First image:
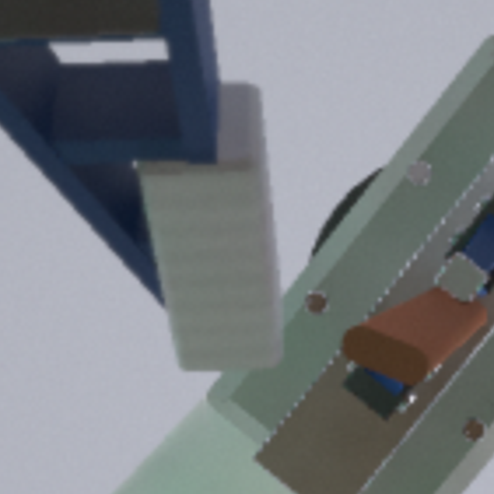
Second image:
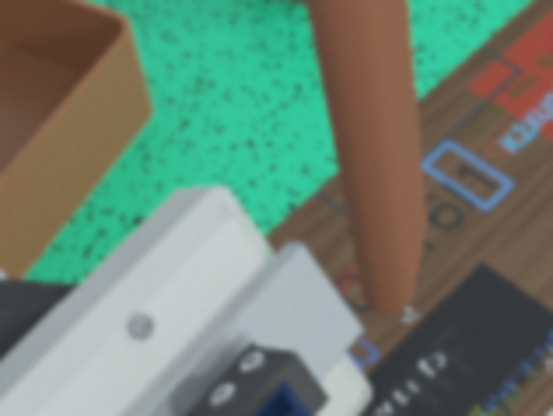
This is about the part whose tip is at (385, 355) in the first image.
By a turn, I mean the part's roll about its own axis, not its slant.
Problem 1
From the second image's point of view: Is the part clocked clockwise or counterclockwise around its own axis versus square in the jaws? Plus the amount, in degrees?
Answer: clockwise, 17°
